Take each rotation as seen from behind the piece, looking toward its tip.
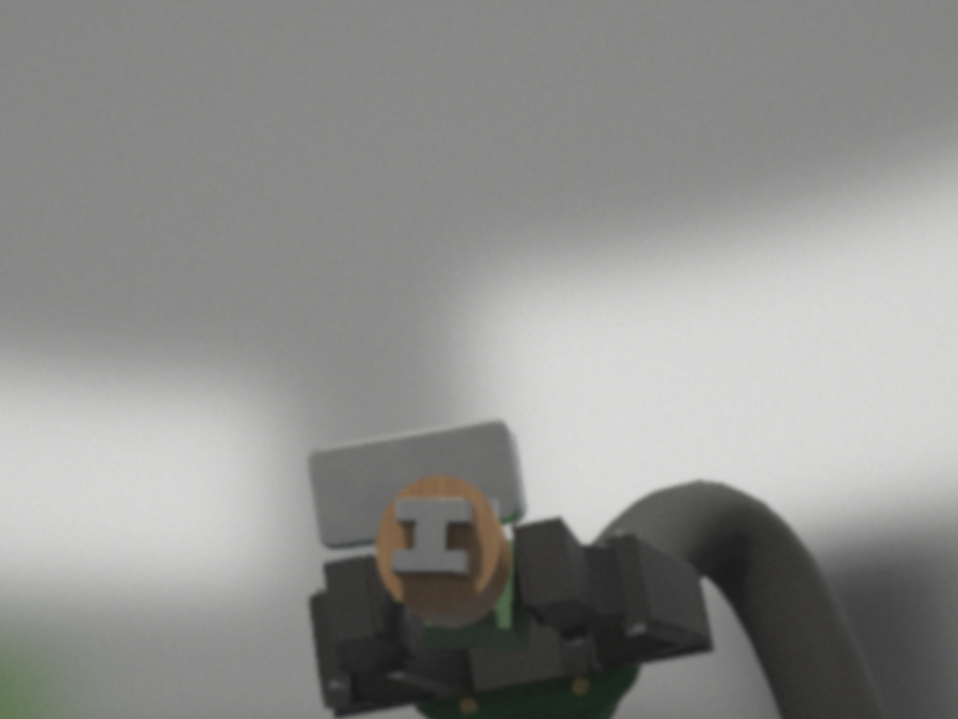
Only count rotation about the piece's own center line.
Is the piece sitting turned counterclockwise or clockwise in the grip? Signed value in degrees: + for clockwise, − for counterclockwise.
-12
